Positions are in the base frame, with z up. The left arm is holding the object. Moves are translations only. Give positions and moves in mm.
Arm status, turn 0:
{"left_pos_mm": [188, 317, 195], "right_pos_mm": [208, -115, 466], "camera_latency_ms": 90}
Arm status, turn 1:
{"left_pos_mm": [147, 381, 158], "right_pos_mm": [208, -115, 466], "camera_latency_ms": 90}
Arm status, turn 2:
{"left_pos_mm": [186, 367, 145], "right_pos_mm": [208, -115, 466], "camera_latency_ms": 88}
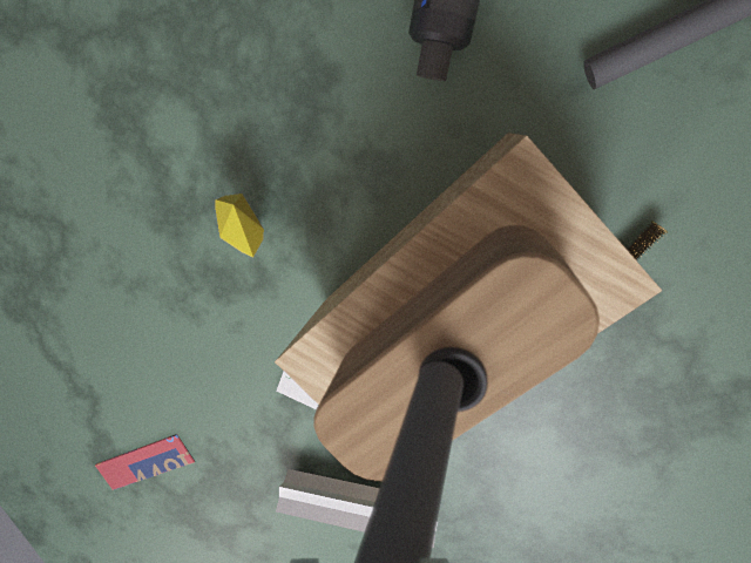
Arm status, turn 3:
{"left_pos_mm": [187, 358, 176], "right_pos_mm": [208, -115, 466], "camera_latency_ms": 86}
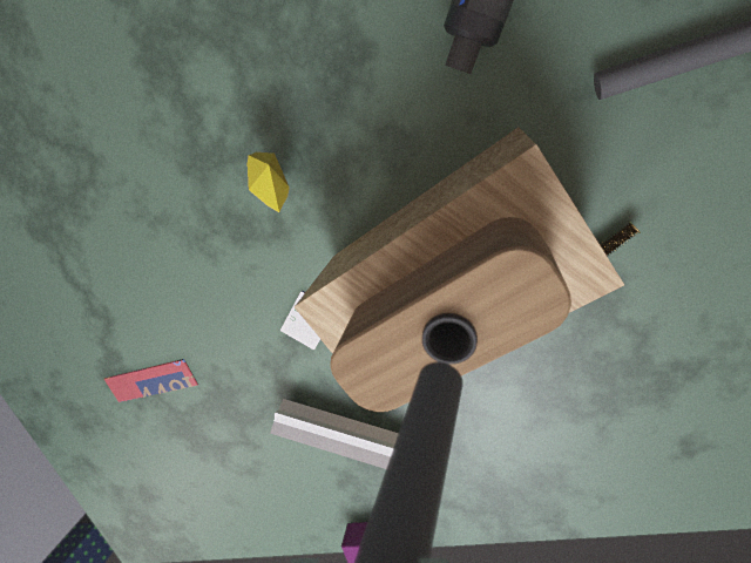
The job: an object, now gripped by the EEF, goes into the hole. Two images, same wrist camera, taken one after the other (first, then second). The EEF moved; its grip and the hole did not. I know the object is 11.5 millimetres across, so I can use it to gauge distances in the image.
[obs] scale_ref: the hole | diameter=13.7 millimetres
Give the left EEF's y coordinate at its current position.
358 mm
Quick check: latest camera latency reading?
86 ms
